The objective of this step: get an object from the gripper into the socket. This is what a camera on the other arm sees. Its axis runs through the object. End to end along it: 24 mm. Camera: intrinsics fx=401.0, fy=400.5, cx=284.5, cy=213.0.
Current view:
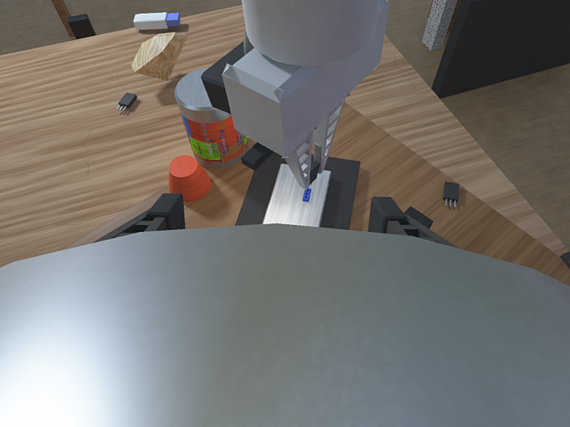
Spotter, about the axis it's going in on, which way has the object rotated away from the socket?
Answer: Clockwise

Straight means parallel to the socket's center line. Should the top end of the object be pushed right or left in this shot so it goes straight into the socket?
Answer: Left.

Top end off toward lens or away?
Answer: away

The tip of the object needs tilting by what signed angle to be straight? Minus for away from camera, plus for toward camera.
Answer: -4°

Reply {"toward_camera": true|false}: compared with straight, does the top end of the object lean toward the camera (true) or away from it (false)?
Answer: {"toward_camera": false}
